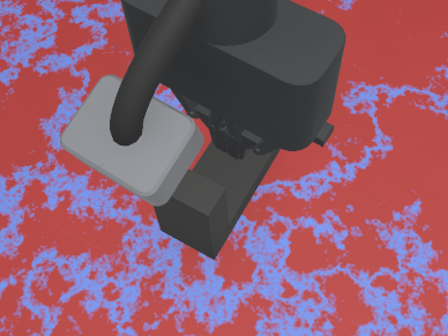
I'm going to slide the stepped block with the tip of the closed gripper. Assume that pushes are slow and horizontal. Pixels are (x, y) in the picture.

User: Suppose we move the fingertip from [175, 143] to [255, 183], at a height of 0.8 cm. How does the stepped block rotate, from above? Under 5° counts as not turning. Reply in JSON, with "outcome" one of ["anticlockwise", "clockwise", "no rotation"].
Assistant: {"outcome": "clockwise"}
